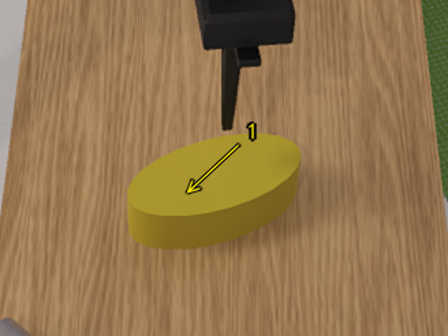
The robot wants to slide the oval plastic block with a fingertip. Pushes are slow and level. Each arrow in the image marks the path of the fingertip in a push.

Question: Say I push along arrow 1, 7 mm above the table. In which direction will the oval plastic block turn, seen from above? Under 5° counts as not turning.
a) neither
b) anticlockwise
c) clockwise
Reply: b
